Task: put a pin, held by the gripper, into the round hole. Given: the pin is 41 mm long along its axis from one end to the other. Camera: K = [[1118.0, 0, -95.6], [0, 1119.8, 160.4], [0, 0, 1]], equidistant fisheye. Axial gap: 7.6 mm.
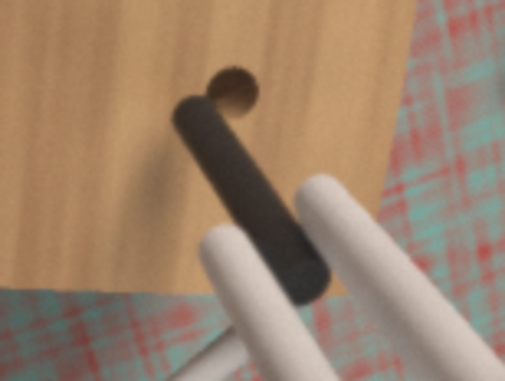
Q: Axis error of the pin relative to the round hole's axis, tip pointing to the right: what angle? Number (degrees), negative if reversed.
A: -6
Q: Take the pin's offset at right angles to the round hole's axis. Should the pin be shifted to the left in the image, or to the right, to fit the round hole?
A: It should be shifted to the right.
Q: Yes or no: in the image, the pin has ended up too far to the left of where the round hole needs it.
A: Yes
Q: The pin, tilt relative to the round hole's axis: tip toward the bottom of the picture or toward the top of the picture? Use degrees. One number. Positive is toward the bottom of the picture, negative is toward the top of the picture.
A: -10
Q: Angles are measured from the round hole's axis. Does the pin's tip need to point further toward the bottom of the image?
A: Yes
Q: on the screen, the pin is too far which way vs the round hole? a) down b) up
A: a
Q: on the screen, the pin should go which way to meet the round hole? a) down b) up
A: b
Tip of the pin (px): (193, 115)
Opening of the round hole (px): (232, 93)
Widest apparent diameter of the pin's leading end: 47 px
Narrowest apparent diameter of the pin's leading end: 38 px
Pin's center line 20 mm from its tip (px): (243, 188)
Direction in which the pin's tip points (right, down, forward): [-0.11, -0.51, 0.86]
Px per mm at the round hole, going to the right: 6.2
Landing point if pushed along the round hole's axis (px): (181, 100)
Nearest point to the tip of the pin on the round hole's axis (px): (246, 109)
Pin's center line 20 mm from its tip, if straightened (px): (230, 164)
